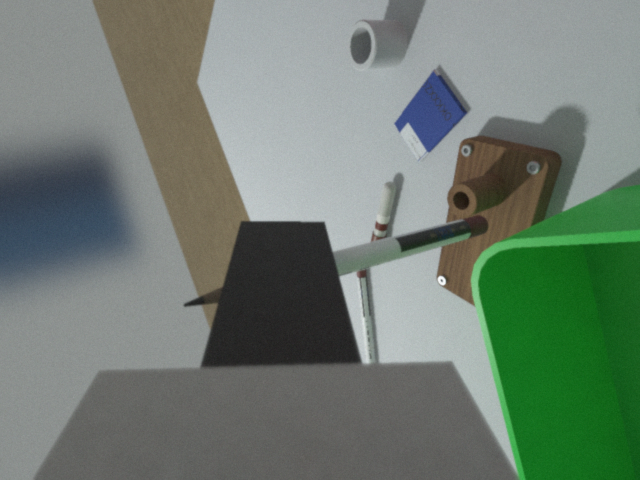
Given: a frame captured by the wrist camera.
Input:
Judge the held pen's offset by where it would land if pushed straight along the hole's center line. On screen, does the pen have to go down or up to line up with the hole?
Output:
Up
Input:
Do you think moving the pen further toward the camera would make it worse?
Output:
Yes
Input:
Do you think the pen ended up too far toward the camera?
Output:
Yes
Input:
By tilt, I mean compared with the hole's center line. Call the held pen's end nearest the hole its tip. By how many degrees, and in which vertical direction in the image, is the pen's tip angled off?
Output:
5° down
